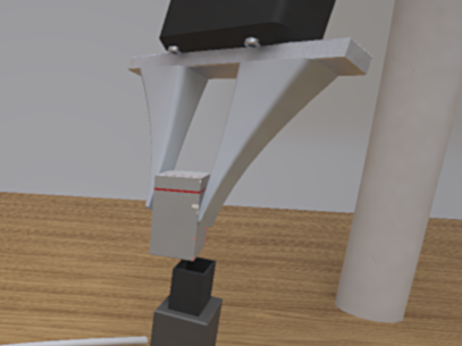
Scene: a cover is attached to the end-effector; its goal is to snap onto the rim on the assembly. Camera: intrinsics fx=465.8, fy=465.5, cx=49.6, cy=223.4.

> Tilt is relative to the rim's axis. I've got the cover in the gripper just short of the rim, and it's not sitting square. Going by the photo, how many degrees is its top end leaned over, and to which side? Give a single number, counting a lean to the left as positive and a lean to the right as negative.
2.3°

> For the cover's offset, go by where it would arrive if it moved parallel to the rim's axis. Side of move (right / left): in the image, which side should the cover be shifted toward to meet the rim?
Right

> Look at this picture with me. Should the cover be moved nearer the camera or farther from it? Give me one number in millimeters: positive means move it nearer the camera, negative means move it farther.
+4.9 mm

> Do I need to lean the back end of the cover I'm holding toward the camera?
Yes.

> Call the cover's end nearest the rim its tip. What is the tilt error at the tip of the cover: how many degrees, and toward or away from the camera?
1.7° toward the camera

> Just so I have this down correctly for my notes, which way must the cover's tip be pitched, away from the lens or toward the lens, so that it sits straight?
Away
